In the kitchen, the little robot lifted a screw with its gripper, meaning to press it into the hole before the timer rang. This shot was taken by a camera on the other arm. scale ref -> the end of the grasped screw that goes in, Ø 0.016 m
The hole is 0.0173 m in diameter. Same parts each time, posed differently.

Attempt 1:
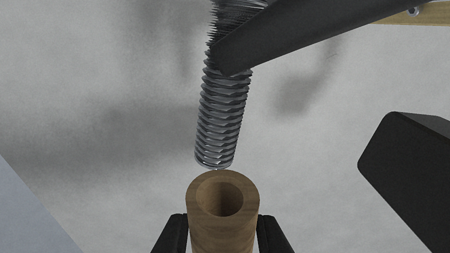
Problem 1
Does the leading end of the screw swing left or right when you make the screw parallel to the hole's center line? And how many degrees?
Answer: Right, 8.4 degrees

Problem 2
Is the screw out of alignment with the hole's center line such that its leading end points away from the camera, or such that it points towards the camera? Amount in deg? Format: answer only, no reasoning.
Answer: Towards, 0.5 degrees
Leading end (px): (213, 157)

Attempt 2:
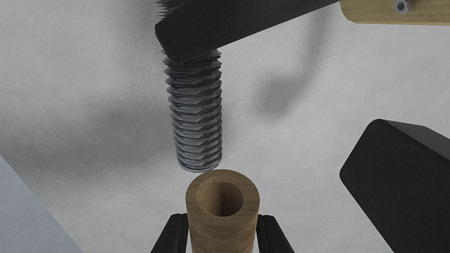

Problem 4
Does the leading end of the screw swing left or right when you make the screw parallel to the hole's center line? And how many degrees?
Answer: Left, 0.5 degrees

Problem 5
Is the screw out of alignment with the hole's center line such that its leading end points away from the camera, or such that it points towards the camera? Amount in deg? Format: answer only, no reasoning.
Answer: 0.0 degrees
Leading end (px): (200, 158)

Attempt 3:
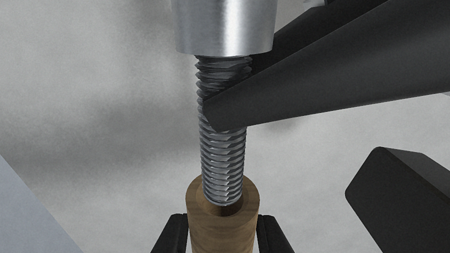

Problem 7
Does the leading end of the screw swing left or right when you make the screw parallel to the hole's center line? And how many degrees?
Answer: 0.0 degrees

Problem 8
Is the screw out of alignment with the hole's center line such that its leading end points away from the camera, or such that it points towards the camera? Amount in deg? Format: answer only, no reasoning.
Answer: 0.0 degrees
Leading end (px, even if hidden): (222, 190)

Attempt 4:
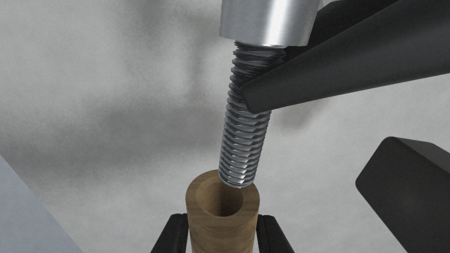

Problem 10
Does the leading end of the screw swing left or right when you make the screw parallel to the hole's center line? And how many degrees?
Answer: Right, 5.7 degrees

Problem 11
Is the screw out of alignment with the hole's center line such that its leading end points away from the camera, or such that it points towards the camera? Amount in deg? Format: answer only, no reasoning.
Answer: 0.0 degrees
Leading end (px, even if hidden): (235, 174)

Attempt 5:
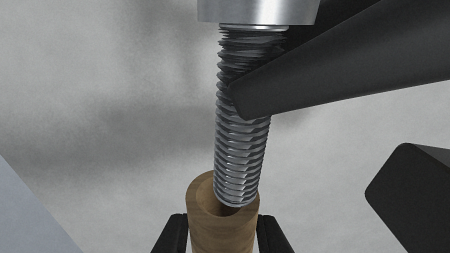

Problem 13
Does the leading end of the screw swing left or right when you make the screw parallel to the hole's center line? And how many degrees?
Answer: Right, 2.4 degrees

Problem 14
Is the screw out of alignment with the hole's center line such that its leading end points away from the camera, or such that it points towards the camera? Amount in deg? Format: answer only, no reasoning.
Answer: Away, 0.4 degrees
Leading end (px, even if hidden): (234, 189)

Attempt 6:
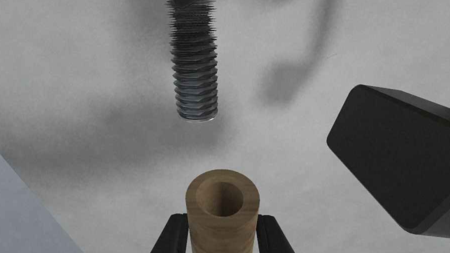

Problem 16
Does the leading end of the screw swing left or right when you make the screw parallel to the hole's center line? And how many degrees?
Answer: 0.0 degrees

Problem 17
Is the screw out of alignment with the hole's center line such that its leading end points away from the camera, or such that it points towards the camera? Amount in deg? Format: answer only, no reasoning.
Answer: 0.0 degrees
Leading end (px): (197, 114)

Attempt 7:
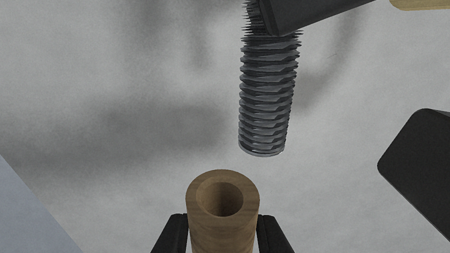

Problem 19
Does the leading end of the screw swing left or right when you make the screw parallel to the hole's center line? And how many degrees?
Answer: Left, 1.5 degrees

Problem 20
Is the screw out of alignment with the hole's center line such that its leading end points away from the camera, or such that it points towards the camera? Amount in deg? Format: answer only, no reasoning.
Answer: 0.0 degrees
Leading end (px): (260, 144)

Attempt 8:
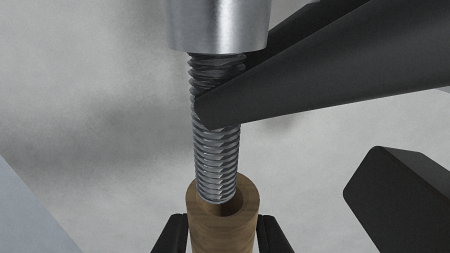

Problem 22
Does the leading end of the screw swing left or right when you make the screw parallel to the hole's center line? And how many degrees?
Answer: Right, 0.7 degrees

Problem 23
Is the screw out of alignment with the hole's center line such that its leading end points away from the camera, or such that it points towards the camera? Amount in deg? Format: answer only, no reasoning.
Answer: Away, 1.4 degrees
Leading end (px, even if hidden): (216, 188)
